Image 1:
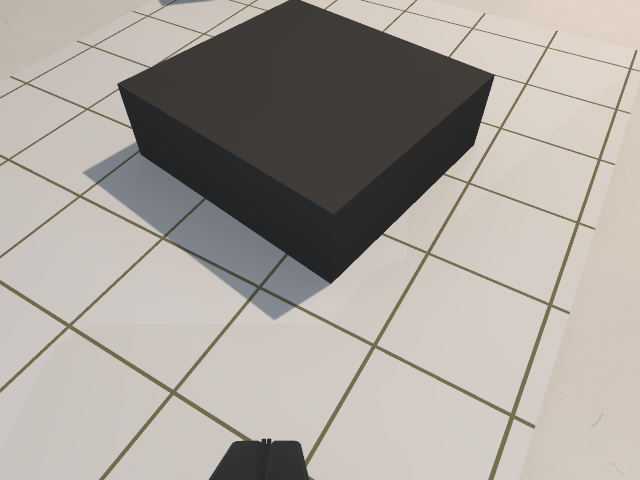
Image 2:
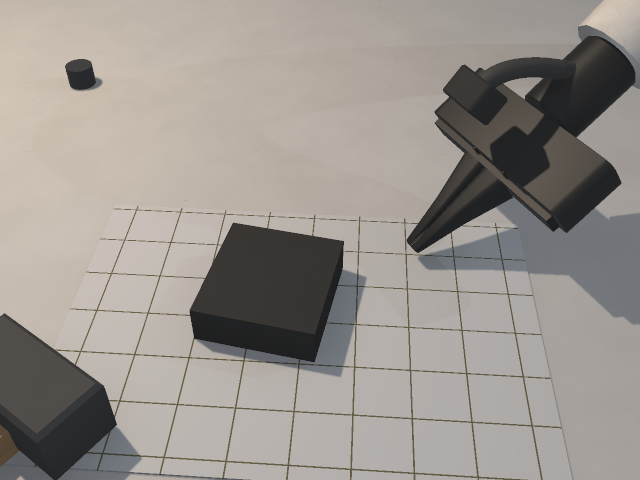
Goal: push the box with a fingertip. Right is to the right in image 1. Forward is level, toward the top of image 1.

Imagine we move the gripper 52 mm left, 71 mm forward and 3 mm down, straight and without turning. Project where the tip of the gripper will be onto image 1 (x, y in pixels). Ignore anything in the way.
[111, 213]

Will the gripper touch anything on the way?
No
